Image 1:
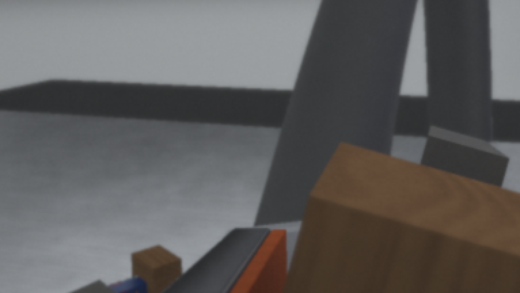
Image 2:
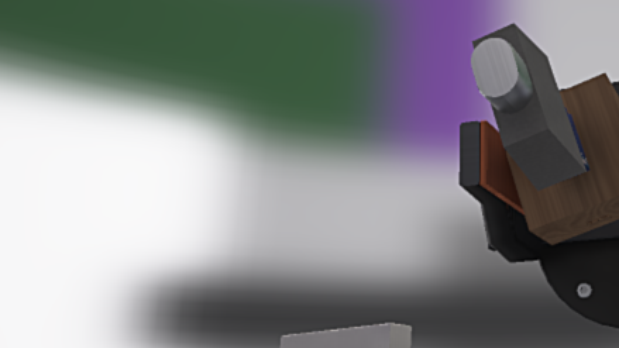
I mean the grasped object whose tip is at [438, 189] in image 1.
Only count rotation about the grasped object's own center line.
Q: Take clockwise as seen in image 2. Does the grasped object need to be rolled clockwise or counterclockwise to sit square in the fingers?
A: Clockwise
